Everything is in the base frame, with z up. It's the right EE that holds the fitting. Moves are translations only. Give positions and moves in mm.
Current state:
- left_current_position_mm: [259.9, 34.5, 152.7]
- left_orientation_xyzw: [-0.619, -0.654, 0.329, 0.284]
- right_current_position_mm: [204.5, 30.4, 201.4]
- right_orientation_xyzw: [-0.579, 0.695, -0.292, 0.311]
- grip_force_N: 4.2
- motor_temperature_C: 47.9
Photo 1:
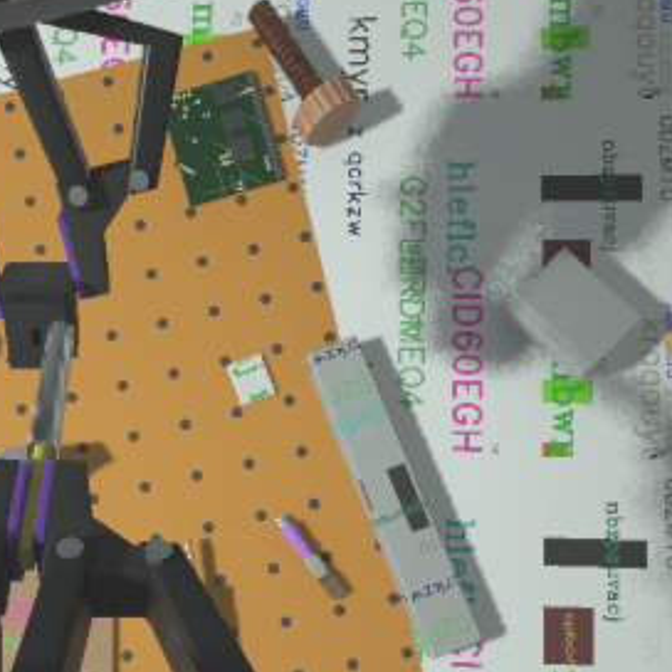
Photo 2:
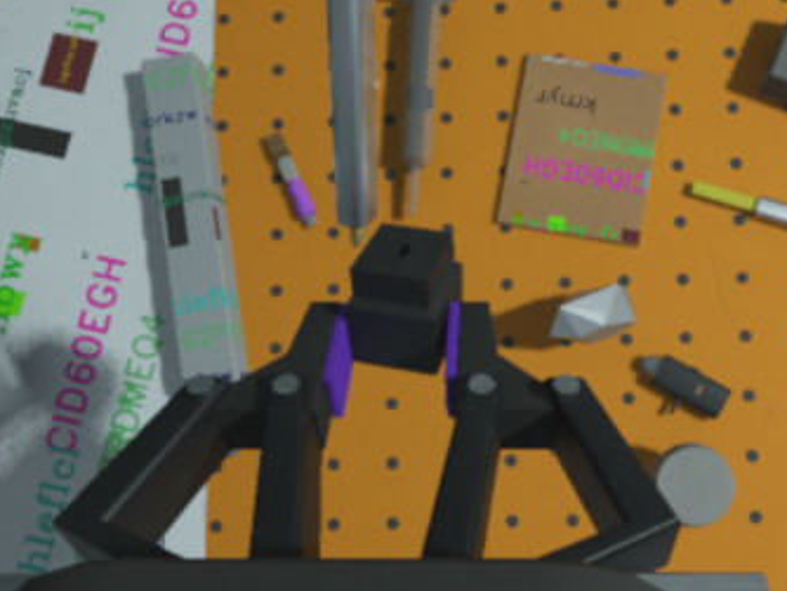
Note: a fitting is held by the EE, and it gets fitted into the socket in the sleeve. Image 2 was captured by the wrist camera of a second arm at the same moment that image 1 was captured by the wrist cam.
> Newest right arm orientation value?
[-0.579, 0.695, -0.292, 0.311]
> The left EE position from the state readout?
[259.9, 34.5, 152.7]
